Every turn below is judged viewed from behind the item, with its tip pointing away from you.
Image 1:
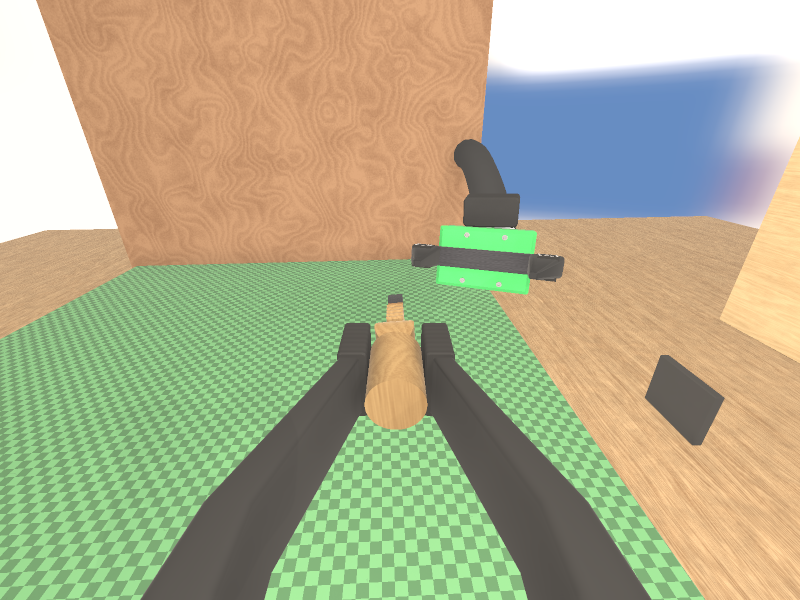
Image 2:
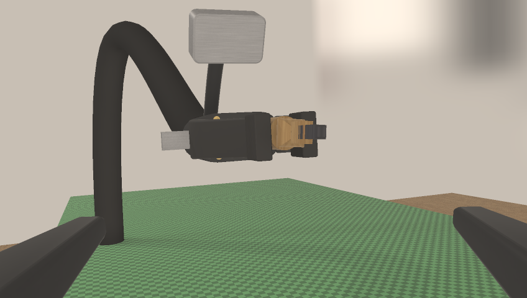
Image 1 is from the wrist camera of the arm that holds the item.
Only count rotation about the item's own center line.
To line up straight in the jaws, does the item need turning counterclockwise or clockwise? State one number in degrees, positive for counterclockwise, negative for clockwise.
-5
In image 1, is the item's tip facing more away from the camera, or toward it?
Away
